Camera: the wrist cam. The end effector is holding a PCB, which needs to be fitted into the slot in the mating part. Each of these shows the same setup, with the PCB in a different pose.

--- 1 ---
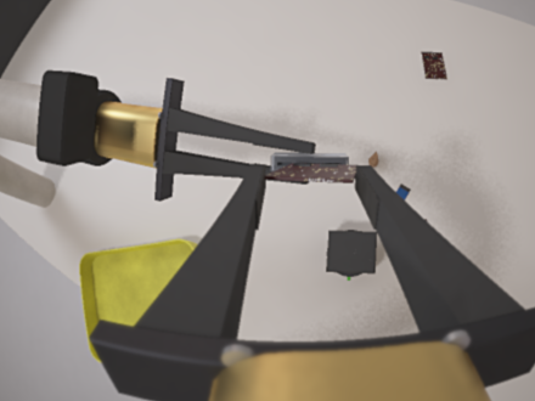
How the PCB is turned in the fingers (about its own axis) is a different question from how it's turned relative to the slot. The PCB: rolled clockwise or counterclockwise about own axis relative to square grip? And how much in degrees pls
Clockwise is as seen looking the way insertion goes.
0 deg
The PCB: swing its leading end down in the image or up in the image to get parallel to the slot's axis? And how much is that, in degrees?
0 deg

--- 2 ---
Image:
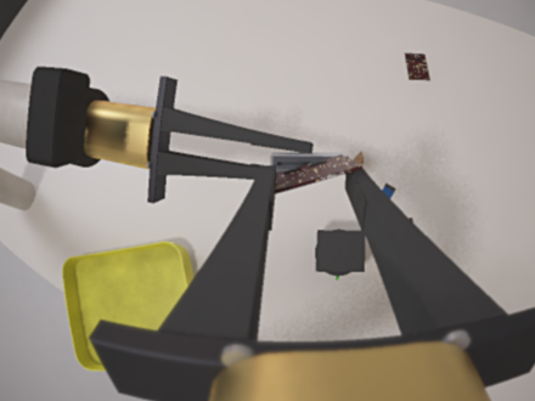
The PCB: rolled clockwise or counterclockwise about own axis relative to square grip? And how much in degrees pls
17 deg counterclockwise
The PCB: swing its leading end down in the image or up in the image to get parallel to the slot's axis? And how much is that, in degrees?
0 deg
